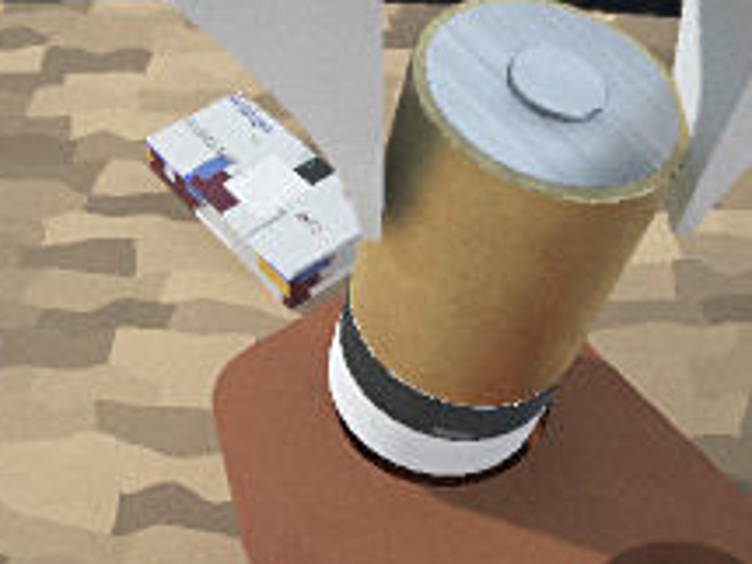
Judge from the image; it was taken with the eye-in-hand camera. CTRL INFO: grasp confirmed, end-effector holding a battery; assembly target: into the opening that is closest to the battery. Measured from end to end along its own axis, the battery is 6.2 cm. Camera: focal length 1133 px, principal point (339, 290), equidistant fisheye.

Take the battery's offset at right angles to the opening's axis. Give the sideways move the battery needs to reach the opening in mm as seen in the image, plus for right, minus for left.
+1.2 mm
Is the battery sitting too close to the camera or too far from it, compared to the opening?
Too close
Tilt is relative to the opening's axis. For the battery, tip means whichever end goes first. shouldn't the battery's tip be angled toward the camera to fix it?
yes
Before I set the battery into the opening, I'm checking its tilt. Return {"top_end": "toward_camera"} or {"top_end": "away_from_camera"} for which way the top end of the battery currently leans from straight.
{"top_end": "toward_camera"}
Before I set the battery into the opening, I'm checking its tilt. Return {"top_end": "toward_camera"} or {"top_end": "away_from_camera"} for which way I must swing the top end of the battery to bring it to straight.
{"top_end": "away_from_camera"}
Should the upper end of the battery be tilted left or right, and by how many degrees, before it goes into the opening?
Left, 10.9 degrees
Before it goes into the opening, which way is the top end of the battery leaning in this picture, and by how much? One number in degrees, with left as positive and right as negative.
-10.9°
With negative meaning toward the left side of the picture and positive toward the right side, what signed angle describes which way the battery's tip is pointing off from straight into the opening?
-10.9°
